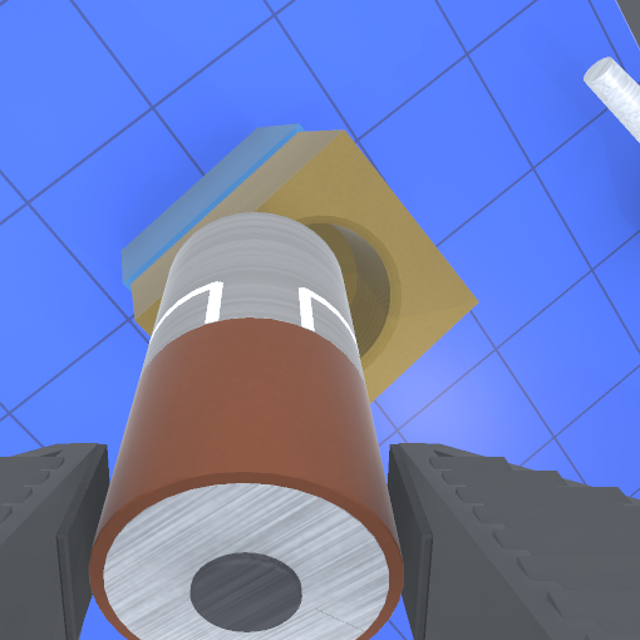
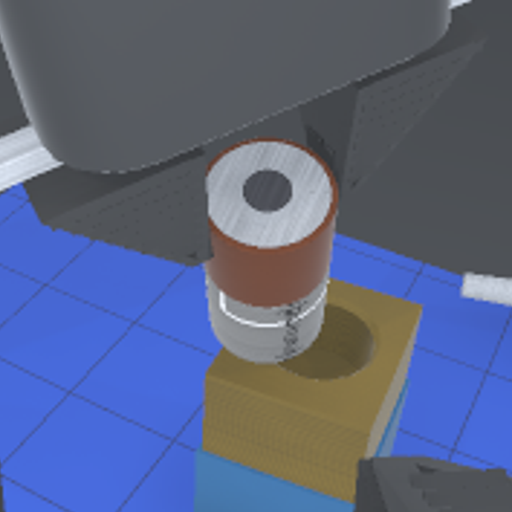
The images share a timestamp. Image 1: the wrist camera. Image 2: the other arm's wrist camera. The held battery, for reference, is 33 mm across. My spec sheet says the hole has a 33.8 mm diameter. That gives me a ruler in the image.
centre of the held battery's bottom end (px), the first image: (255, 292)
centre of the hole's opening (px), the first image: (318, 304)
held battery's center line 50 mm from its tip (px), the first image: (249, 503)
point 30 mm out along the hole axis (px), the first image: (373, 348)
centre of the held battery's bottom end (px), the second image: (266, 311)
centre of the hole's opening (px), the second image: (319, 334)
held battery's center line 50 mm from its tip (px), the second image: (267, 218)
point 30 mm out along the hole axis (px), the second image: (330, 256)
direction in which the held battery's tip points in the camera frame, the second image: [0.06, 0.55, 0.83]
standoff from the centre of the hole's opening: 10.1 mm
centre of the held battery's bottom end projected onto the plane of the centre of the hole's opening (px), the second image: (264, 337)
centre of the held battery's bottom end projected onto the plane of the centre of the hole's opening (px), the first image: (245, 280)
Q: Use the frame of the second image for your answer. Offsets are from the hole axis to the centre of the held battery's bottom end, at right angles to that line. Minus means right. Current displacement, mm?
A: 16.2 mm
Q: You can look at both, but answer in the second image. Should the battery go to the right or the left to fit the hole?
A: It should go to the right.
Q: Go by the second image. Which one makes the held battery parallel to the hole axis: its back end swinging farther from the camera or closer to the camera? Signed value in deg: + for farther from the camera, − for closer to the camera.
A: 21.2
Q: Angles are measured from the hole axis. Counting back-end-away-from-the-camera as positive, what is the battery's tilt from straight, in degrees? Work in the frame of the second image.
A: -21.2 degrees
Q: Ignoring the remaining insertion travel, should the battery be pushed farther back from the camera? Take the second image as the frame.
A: Yes.
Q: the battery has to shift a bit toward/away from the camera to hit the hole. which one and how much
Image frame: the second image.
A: away, 3.7 mm
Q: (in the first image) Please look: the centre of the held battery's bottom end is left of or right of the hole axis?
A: left
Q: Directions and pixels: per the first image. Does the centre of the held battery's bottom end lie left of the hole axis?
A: yes
